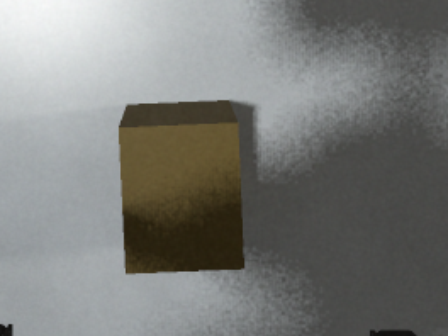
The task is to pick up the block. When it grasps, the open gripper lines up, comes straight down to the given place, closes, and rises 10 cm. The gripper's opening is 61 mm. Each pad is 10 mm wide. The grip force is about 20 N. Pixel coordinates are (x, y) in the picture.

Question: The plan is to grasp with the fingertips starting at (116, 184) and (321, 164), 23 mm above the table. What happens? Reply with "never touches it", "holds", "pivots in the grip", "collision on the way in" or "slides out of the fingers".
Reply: holds
